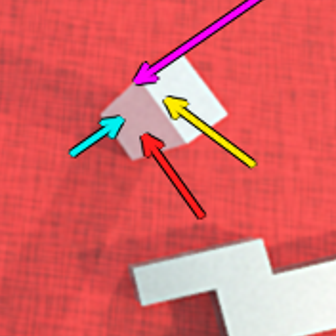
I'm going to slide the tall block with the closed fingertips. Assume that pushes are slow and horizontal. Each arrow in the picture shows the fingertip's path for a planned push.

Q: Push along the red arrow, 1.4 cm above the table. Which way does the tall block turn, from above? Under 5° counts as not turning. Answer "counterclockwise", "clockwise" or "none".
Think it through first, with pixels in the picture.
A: The push goes from (201, 215) to (145, 137).
In the picture, it goes mostly up.
The center of mass is at (151, 114). Projected to the push's height, it's at (136, 123).
The push's line passes through the center of mass.
Pushing up, through the center of mass, slides it with almost no turn.
Answer: none
